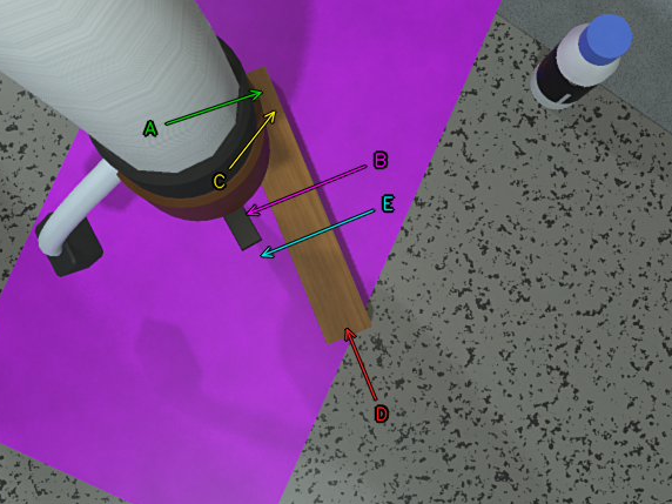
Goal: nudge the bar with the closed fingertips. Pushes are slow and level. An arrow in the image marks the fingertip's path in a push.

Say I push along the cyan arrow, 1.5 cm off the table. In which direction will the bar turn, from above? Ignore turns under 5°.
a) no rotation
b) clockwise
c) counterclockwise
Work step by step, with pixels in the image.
The push goes from [373, 210] to [262, 255].
In the image, it goes mostly left.
The center of mass is at [295, 205].
The push's line passes below the center of mass.
Pushing left, below the center of mass, turns it clockwise.
Answer: b
